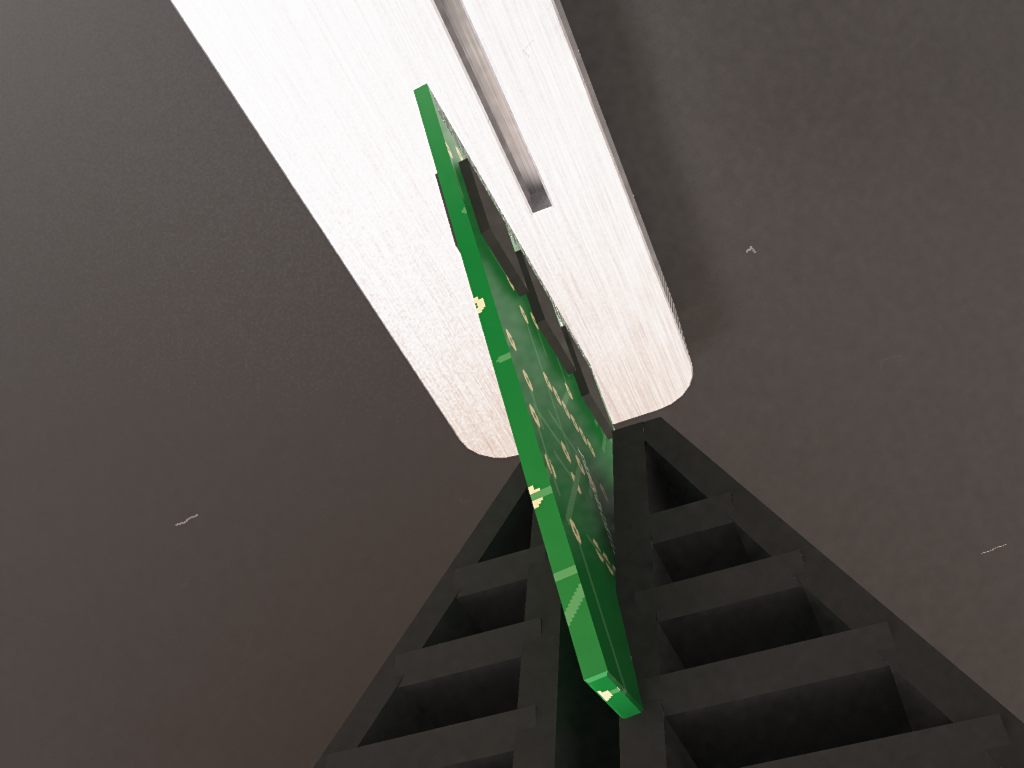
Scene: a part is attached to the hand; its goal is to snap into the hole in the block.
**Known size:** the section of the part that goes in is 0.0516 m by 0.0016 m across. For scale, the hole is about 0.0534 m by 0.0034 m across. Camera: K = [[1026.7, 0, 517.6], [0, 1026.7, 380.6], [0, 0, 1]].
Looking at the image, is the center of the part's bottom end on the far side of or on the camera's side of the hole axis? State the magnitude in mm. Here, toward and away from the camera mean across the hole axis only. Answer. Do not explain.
1.0 mm to the far side
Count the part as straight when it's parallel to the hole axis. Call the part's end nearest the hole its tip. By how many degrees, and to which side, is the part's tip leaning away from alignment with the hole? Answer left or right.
7.9 degrees, left
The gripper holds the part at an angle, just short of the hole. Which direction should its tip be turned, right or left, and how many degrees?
Right, 7.9 degrees
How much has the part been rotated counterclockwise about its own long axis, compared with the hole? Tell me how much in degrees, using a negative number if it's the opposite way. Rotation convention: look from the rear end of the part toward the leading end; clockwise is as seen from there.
2.0
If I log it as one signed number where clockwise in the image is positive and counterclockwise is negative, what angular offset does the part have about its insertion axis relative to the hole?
-2.0°
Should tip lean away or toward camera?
away
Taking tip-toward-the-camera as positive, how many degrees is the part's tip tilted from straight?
5.2 degrees
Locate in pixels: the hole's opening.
(480, 75)
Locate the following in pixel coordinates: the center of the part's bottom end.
(515, 247)
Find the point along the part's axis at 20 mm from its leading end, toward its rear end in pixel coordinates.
(556, 366)
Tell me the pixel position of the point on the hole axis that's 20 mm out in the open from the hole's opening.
(488, 146)
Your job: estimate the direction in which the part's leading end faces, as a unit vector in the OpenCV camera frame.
[-0.22, -0.73, 0.64]
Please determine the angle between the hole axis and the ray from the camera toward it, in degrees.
27.6
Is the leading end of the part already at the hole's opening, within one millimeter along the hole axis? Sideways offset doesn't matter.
no
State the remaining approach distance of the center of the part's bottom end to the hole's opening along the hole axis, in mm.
41.8 mm
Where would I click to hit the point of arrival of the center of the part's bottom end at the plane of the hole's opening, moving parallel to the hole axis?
(493, 80)
